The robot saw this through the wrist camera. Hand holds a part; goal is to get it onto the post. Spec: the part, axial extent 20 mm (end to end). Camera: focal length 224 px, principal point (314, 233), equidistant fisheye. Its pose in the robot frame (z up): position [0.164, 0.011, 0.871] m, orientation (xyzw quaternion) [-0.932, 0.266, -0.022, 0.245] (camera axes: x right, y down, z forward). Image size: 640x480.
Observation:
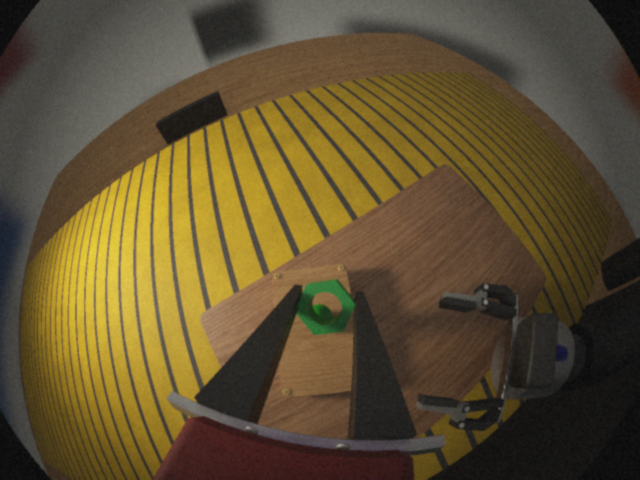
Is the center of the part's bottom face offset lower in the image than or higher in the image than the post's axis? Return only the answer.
Higher

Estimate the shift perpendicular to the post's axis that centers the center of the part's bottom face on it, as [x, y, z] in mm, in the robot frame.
[-11.6, -4.6, 0.0]

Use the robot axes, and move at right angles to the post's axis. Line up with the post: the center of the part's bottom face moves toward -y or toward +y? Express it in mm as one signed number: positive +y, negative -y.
-4.6

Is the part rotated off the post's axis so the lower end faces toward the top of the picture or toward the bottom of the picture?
Up

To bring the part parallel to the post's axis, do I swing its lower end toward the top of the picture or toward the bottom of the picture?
Down

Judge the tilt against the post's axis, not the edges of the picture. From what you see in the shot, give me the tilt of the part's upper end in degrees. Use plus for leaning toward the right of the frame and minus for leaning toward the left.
-5°

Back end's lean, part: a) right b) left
b

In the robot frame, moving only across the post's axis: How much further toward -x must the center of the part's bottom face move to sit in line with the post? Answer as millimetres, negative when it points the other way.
11.6

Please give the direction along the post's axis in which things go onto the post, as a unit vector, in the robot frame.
[0.00, 0.00, -1.00]
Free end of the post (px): (319, 317)
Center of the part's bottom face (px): (327, 303)
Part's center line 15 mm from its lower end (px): (325, 307)
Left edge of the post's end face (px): (306, 317)
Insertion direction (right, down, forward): [0.09, 0.47, 0.88]
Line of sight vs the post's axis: 8°
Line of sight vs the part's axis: 12°

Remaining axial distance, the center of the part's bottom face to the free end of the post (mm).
Can't tell exactly from nearly end-on: probably 5 to 25 mm. A side view would help.
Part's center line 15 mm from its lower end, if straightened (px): (326, 300)
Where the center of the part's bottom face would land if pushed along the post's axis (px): (327, 305)
